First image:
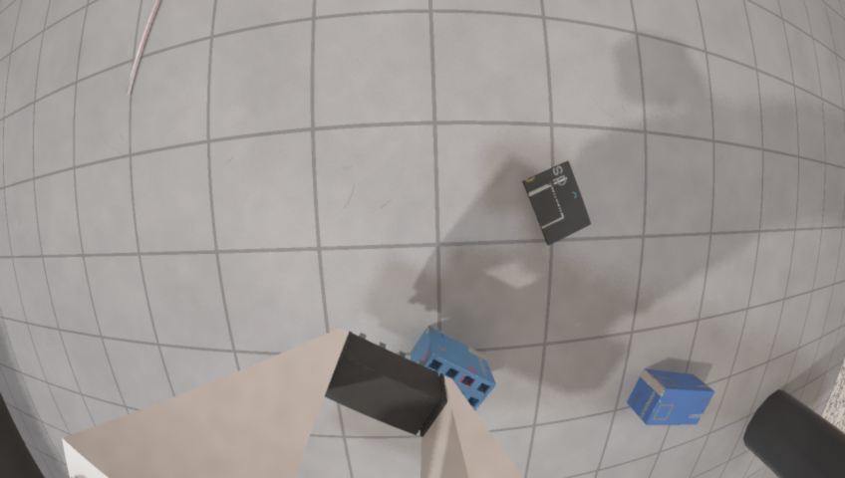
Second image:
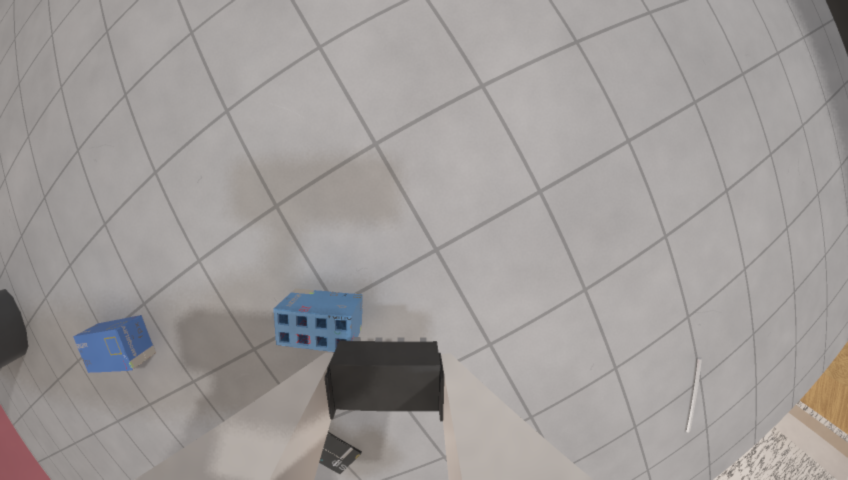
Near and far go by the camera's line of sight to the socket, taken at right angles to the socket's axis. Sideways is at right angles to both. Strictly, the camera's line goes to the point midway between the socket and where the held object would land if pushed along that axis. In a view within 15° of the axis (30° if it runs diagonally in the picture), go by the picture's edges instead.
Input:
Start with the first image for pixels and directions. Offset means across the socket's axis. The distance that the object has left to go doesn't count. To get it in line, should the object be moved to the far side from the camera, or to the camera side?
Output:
To the far side from the camera, 19.1 mm.

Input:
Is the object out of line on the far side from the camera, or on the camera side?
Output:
On the camera side, 19.1 mm.

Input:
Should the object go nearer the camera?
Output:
No

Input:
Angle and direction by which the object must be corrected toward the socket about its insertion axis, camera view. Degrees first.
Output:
3.6° clockwise

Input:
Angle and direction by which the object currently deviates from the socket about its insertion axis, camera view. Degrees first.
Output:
3.6° counterclockwise

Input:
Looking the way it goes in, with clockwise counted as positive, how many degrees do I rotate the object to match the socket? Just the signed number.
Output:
+3.6

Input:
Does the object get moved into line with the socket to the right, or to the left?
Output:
right

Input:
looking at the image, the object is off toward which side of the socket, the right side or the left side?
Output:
the left side
